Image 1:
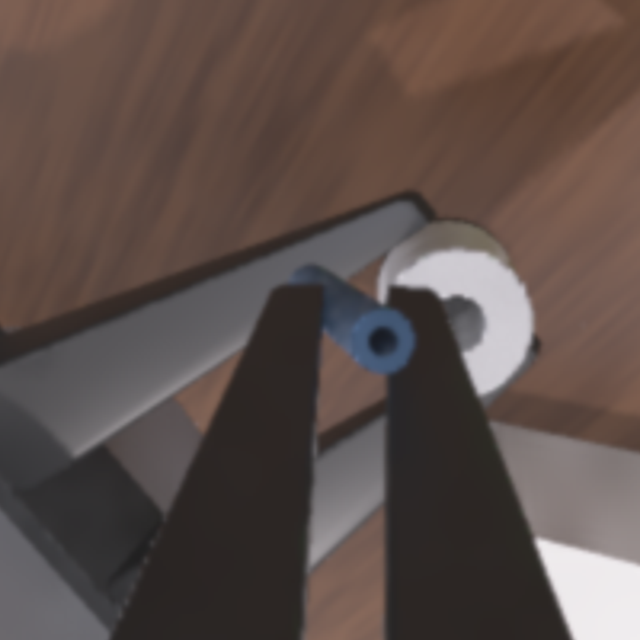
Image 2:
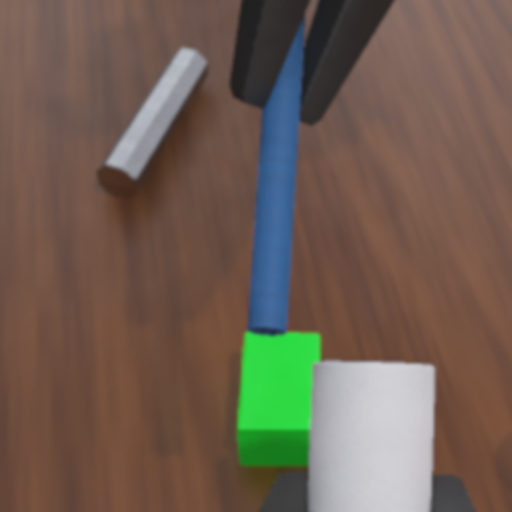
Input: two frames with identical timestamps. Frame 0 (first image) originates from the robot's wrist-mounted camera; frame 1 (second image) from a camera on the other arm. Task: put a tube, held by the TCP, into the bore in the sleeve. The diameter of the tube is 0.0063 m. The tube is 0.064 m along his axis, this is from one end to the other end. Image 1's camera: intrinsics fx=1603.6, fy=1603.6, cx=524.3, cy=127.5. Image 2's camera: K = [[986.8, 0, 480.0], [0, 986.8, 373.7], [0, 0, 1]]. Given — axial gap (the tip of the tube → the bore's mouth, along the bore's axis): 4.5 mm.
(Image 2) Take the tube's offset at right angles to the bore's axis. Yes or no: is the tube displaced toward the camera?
Yes
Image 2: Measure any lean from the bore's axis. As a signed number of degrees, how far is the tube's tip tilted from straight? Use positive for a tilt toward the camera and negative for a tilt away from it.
+10°
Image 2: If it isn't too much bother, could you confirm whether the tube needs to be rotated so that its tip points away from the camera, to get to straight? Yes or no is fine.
Yes
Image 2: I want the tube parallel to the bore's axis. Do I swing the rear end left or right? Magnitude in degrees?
1 degree left
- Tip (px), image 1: [311, 287]
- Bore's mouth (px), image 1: [456, 324]
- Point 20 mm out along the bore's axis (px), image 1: [465, 357]
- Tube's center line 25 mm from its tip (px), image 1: [334, 304]
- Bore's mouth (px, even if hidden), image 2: [374, 364]
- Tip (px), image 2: [266, 331]
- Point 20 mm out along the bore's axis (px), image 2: [377, 252]
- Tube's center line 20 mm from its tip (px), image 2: [274, 216]
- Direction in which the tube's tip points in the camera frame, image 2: [-0.02, 0.98, -0.20]
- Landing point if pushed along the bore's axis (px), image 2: [266, 358]
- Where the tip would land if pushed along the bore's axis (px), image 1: [312, 281]
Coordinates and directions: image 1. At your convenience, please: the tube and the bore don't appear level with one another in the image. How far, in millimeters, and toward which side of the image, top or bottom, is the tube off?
Toward the top, 6.6 mm
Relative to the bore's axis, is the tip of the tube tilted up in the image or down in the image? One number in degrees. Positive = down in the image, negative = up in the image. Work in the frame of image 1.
+6
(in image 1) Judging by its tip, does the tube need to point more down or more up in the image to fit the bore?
up
